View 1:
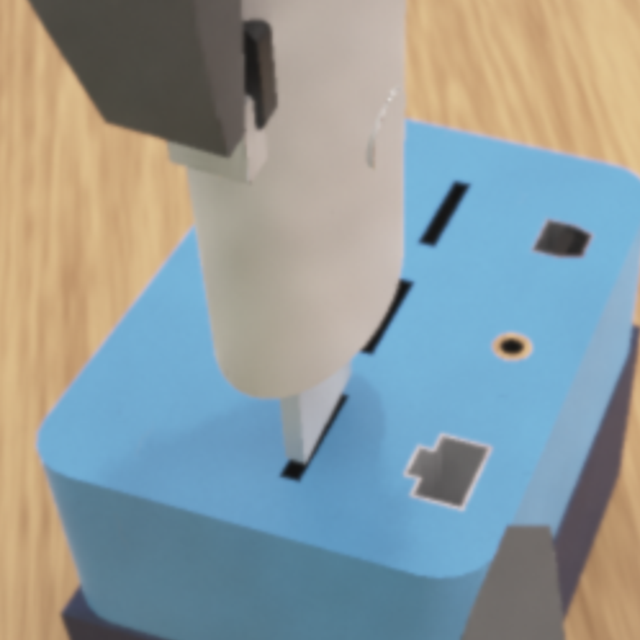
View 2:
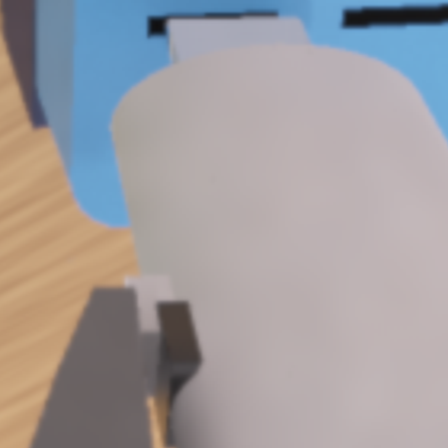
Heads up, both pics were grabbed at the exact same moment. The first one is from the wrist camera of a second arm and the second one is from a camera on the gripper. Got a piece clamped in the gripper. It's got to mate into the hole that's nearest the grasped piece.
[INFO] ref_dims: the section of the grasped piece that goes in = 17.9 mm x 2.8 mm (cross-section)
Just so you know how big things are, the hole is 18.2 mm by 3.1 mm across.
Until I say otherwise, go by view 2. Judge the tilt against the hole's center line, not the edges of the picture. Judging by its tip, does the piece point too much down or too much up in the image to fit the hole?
up
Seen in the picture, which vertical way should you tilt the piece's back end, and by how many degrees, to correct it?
Up, 3°
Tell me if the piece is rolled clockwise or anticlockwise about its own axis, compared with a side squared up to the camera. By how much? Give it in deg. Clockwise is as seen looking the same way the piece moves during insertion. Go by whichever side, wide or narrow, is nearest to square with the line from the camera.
24° clockwise
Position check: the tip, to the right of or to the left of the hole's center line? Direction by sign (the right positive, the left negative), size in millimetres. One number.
2.1
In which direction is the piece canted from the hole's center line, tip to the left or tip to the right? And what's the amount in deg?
5° right
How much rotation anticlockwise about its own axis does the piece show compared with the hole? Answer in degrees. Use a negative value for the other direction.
1
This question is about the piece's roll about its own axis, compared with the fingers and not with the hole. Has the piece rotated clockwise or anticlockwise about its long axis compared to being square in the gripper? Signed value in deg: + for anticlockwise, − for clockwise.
1
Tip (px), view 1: (319,416)
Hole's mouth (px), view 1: (315,434)
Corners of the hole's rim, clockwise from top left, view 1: (329,390), (349,395), (299,482), (278,476)
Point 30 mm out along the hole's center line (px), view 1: (298,261)
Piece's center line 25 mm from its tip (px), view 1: (310,286)
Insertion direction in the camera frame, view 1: [-0.03, 0.62, 0.78]
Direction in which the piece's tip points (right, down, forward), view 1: [-0.06, 0.54, 0.84]
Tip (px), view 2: (231,27)
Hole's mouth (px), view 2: (213,24)
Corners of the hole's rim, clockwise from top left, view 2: (147,15), (279,10), (276,32), (146,37)
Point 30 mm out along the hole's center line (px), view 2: (278,126)
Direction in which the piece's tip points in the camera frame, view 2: [-0.10, -0.65, 0.76]
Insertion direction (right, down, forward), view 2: [-0.19, -0.59, 0.78]
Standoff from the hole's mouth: 1.7 mm
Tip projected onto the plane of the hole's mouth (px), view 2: (228,22)
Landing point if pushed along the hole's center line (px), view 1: (320,424)
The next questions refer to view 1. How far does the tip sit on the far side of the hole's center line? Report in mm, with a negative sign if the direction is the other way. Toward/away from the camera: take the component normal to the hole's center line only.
2.0
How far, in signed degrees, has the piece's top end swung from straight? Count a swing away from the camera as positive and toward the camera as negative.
-6°
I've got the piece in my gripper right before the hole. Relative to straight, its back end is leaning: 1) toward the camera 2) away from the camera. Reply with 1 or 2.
1
